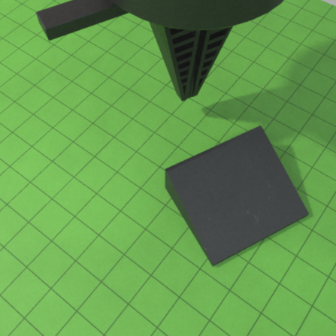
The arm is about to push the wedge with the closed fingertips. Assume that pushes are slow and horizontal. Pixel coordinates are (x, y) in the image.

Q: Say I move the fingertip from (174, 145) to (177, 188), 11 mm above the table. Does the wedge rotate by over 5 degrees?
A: Yes.
